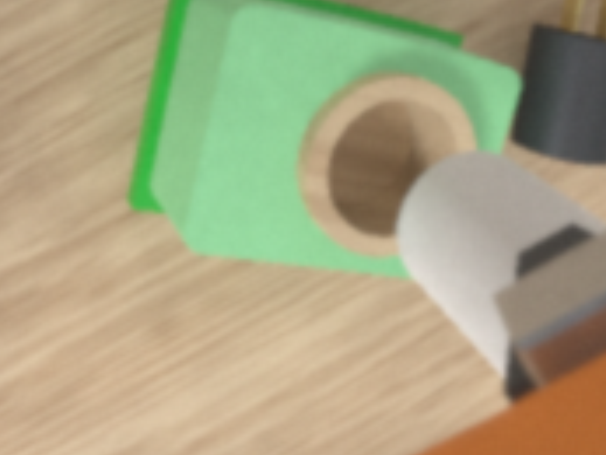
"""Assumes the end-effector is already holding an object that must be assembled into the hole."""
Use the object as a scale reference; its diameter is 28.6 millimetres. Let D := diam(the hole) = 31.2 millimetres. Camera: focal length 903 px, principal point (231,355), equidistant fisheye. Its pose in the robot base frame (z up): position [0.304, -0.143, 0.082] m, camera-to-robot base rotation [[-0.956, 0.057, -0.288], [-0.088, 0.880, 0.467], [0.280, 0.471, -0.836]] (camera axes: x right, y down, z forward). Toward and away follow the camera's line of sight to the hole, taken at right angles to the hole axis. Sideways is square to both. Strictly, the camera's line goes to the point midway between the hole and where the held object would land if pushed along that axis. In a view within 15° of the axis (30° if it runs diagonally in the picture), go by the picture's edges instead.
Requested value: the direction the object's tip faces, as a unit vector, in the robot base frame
[-0.08, 0.00, -1.00]
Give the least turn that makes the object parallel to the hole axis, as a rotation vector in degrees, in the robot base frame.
[0, -5, 0]
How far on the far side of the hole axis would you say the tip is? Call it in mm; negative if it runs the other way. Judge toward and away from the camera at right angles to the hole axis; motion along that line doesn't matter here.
0.0
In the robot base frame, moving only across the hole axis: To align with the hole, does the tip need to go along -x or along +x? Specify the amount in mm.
-x, 0.2 mm
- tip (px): (469,224)
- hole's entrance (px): (395,169)
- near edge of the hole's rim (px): (341,133)
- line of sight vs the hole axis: 31.7 degrees
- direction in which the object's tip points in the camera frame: [-0.20, -0.48, 0.86]
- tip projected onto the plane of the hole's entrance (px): (393,171)
